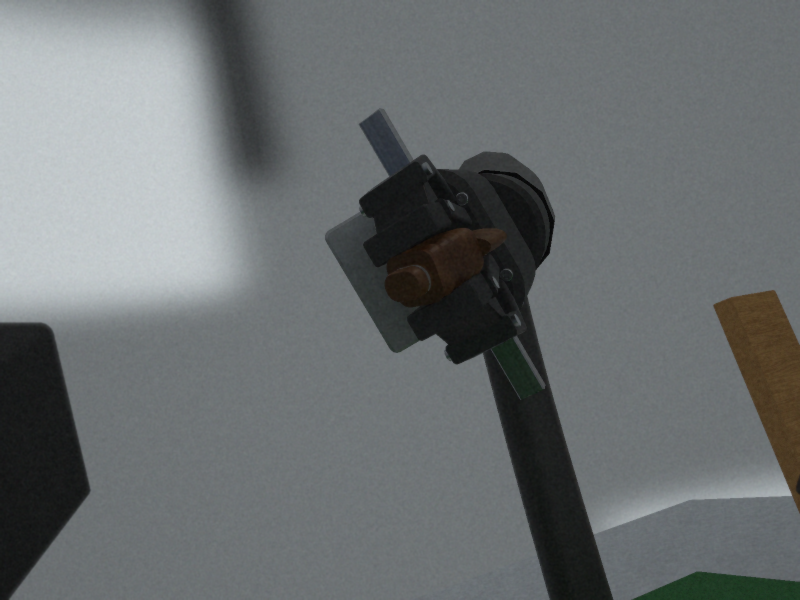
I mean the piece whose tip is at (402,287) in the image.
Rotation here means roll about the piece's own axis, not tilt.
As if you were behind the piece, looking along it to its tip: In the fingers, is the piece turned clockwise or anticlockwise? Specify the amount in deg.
13° anticlockwise
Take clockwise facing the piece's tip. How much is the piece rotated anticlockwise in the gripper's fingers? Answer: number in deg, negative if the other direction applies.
-13
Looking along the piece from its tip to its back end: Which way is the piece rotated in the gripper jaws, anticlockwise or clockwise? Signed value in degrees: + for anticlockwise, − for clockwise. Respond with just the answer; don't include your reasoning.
-13
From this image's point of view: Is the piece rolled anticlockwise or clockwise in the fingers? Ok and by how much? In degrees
13° clockwise
